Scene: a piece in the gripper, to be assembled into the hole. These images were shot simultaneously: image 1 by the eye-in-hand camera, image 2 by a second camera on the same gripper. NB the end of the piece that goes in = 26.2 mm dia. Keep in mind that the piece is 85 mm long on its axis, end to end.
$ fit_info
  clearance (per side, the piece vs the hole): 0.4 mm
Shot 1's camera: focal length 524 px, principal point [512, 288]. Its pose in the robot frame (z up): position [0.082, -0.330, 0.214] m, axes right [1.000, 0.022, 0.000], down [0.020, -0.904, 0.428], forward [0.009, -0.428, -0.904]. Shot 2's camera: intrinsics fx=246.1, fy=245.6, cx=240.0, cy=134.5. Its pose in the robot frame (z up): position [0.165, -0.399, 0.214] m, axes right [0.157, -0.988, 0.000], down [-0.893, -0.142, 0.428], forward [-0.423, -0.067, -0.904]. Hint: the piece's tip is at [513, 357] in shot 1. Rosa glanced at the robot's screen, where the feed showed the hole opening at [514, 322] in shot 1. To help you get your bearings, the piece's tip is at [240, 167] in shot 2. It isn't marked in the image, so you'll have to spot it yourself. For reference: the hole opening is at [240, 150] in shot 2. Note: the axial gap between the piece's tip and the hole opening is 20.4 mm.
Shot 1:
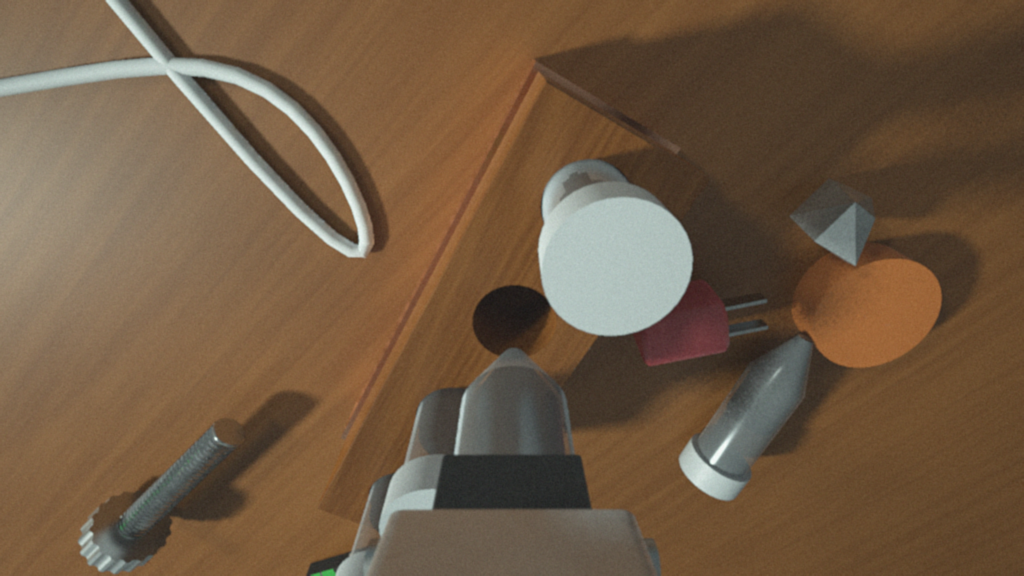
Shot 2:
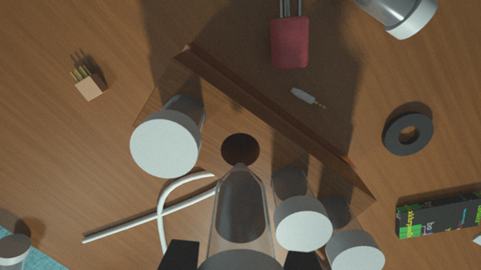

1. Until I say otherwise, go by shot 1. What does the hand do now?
It's lined up and straight, so slide it straight in.
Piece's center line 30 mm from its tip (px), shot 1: [514, 427]
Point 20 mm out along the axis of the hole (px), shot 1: [514, 356]
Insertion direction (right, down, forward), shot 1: [0.00, -0.43, 0.90]
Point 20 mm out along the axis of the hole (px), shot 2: [240, 166]
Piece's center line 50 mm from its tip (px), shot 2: [240, 231]
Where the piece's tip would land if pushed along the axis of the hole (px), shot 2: [240, 150]
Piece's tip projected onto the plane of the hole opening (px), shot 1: [513, 322]
